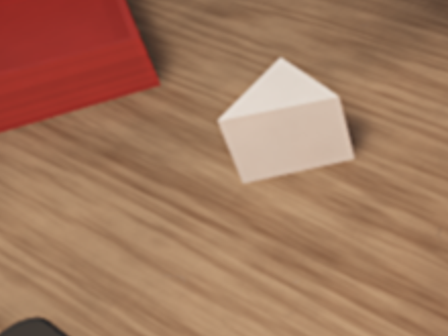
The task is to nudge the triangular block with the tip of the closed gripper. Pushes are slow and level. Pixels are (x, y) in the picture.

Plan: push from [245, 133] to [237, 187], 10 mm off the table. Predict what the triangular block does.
It slides, and turns counterclockwise by about 15° (seen from above).
